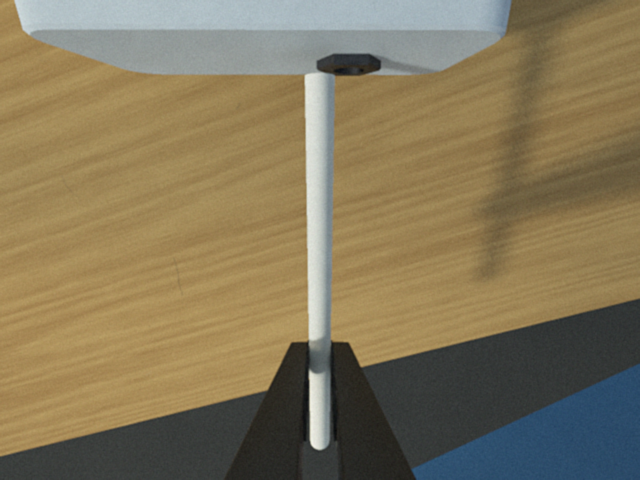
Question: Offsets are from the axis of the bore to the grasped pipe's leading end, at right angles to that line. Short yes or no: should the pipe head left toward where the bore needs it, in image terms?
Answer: No
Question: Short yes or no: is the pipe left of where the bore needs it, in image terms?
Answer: Yes
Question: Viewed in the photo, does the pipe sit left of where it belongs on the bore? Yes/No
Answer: Yes
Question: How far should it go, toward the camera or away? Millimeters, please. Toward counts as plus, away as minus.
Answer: -9 mm
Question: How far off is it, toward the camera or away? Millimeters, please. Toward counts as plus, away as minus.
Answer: +9 mm
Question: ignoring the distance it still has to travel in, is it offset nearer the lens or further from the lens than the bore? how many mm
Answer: nearer the lens, 9 mm
